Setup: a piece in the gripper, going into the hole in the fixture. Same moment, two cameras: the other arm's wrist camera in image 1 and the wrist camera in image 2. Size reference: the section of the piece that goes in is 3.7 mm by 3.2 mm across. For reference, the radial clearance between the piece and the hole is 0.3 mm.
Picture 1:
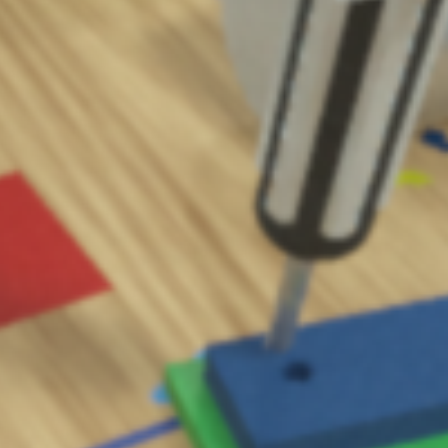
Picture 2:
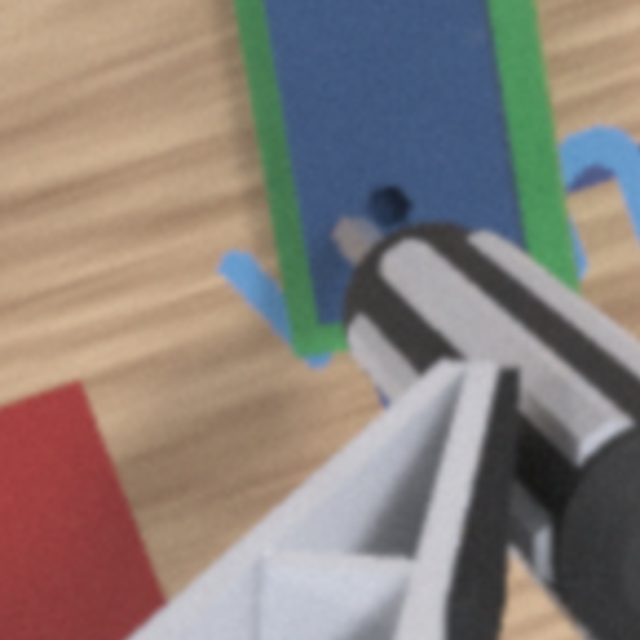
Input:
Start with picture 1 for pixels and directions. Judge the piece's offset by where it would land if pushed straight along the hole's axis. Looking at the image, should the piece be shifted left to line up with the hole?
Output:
No

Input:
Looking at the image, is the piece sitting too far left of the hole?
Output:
Yes

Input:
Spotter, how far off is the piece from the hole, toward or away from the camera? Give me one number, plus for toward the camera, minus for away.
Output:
-2.4 mm

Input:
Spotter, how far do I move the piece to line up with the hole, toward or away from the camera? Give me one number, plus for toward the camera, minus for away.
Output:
+2.4 mm

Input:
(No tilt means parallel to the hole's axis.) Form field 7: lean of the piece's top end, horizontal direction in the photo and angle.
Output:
Right, 5°

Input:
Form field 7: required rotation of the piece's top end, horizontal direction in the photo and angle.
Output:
Left, 5°

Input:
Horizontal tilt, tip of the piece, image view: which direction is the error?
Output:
Left

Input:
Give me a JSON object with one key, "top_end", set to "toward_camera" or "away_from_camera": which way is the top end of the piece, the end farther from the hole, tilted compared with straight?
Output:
{"top_end": "toward_camera"}

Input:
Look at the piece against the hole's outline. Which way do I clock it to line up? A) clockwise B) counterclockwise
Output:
B
